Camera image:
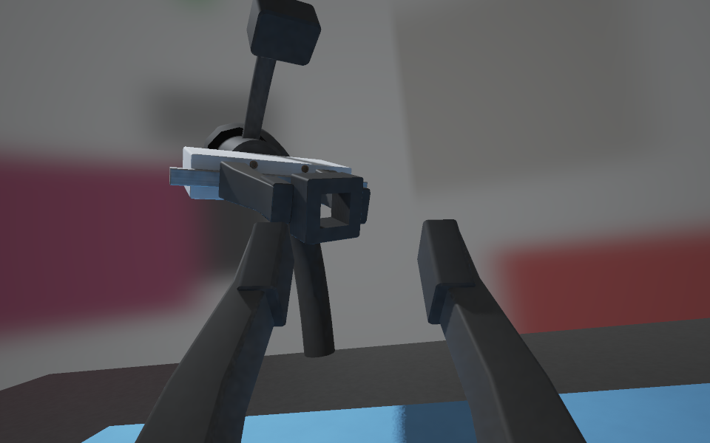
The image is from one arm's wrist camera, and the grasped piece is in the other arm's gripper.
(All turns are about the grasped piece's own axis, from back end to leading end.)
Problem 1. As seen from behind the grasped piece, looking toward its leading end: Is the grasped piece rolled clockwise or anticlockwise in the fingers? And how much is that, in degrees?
Clockwise, 5°
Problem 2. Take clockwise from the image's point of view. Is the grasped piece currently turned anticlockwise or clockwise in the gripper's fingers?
Anticlockwise
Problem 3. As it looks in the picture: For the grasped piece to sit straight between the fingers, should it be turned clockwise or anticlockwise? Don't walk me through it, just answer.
Clockwise
